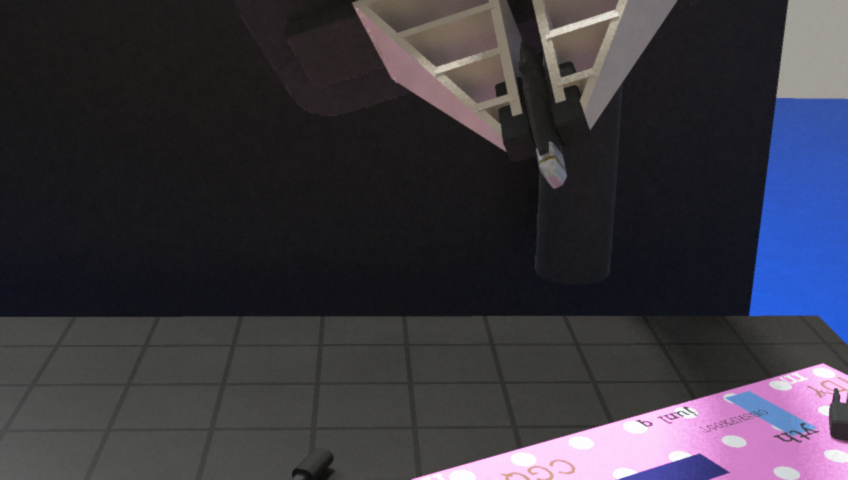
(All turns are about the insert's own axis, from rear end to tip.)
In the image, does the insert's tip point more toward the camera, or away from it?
Toward
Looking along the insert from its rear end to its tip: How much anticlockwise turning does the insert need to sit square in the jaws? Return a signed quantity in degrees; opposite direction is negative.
12
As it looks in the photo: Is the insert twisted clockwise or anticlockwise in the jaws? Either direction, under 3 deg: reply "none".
Anticlockwise
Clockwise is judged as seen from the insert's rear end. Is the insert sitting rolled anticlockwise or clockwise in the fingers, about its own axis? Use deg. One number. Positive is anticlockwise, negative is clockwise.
-12
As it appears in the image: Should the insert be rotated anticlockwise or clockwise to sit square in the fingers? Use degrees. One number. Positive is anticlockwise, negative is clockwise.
-12
